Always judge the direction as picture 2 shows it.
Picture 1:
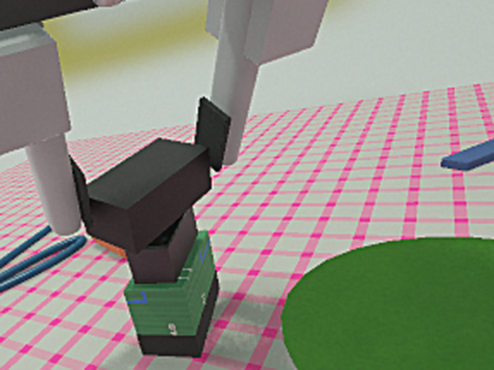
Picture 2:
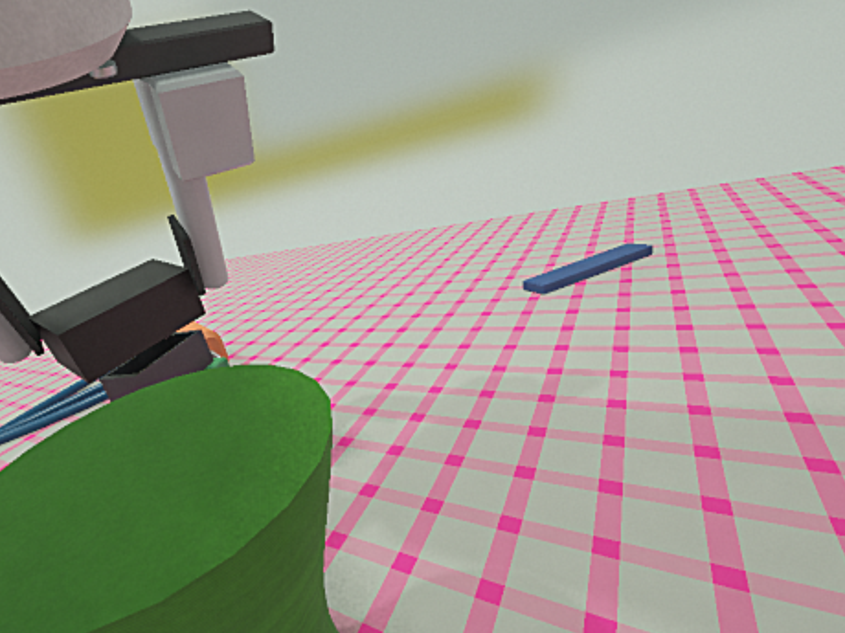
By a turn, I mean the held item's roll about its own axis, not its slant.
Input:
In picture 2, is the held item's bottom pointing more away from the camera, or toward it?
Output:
away
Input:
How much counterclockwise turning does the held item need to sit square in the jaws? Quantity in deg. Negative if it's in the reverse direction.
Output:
-20.6
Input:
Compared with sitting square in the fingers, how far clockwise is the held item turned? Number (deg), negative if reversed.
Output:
-20.6
